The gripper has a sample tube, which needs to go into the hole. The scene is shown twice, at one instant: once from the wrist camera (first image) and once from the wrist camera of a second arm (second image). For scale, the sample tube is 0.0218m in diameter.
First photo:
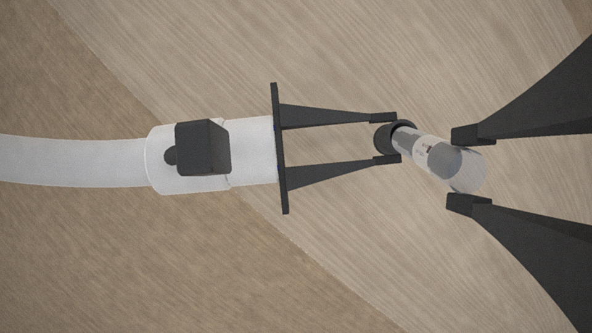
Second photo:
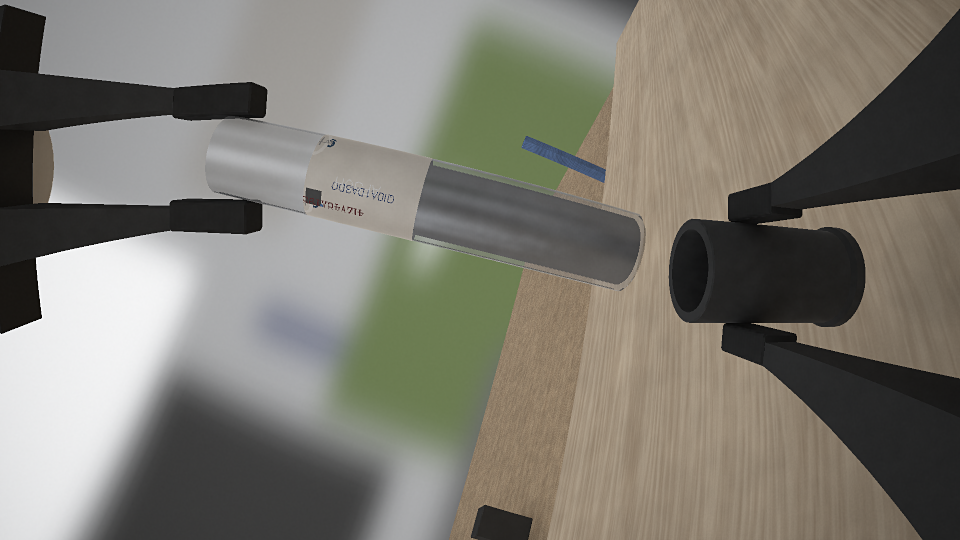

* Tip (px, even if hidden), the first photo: (404, 139)
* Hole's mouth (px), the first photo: (403, 136)
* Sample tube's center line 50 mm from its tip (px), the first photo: (424, 149)
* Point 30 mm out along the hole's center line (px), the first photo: (413, 133)
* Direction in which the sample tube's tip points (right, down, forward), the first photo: [0.06, -0.20, 0.98]
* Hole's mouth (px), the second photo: (688, 270)
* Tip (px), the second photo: (629, 252)
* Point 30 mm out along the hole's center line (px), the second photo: (592, 266)
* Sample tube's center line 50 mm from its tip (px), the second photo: (449, 206)
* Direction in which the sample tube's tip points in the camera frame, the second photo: [0.97, 0.24, 0.07]
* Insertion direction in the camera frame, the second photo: [1.00, 0.05, 0.05]
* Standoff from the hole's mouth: 21 mm
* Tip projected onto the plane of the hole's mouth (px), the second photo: (698, 256)
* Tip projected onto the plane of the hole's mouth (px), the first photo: (397, 141)
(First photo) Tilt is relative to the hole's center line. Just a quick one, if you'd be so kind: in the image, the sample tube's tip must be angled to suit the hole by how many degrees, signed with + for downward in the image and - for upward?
+10.8°
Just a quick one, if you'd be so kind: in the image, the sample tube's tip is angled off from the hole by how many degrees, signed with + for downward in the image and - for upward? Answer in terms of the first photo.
-10.8°
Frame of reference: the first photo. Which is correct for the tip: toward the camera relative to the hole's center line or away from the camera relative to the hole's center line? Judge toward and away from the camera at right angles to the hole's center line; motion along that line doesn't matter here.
Toward
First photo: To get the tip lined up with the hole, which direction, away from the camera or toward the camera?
Away
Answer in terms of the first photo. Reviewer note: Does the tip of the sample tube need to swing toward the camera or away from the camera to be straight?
The tip needs to swing 3.0° toward the camera.
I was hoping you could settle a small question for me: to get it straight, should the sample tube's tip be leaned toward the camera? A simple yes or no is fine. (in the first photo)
Yes
